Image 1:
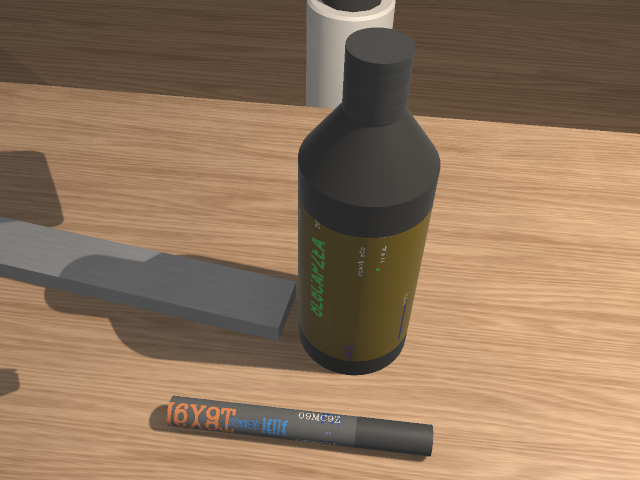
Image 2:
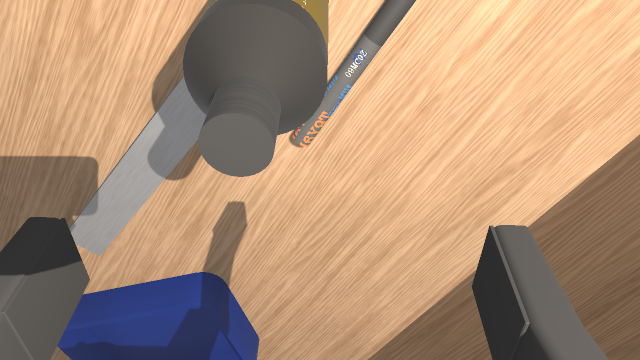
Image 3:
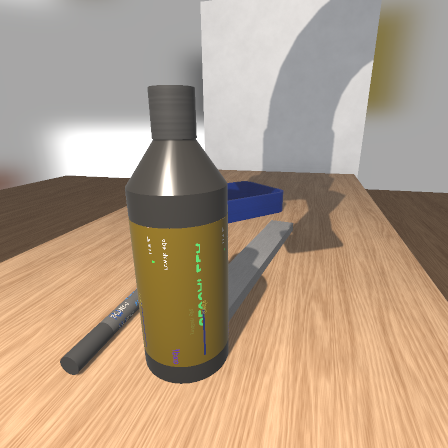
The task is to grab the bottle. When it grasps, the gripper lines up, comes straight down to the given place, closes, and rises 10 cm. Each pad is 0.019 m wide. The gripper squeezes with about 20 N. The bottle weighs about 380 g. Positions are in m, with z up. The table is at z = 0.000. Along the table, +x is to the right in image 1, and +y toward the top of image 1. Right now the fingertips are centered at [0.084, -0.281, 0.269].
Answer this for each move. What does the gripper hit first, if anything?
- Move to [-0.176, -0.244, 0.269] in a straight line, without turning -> Nothing
